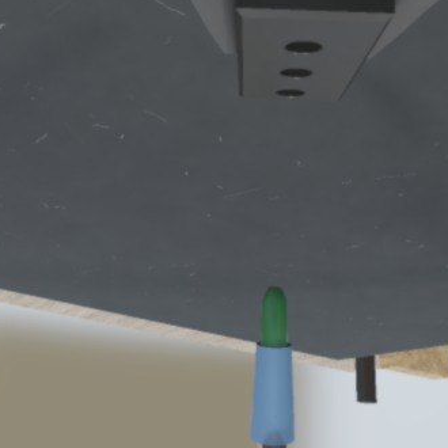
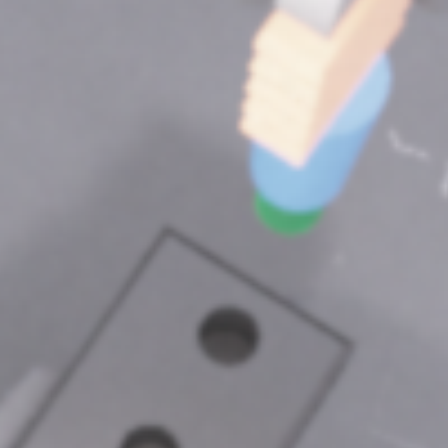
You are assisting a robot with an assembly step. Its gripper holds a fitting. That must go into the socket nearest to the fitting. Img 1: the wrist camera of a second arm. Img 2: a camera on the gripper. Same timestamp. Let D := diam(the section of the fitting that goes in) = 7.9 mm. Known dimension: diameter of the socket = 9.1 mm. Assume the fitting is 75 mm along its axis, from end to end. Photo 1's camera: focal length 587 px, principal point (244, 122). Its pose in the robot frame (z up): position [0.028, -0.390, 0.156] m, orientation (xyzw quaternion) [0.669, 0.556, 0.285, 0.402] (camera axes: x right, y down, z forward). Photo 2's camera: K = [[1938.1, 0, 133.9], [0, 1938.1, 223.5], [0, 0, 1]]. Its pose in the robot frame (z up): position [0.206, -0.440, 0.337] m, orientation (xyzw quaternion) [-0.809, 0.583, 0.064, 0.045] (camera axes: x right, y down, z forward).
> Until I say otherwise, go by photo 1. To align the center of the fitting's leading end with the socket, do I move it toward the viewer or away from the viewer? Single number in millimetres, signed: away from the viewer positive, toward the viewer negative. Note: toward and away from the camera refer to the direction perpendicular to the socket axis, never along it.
-3
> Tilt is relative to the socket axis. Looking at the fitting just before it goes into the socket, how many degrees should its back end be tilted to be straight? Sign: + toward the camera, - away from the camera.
+2°
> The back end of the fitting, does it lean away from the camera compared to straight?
Yes
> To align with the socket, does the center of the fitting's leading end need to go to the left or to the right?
Right
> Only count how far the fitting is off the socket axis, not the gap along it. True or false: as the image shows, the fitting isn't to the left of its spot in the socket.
False
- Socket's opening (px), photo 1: (290, 93)
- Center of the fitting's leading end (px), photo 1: (274, 287)
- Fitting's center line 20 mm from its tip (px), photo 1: (273, 358)
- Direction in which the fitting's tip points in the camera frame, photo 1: [0.03, -0.99, 0.17]
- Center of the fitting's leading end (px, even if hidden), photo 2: (286, 213)
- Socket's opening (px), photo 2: (229, 335)
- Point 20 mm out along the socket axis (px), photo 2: (235, 301)
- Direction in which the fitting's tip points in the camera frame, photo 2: [-0.01, 0.33, 0.95]
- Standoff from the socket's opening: 59 mm
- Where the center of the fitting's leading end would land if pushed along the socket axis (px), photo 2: (257, 330)
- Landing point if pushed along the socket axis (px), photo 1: (280, 95)
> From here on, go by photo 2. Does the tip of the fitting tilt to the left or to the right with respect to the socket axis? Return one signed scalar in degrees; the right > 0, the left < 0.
-1
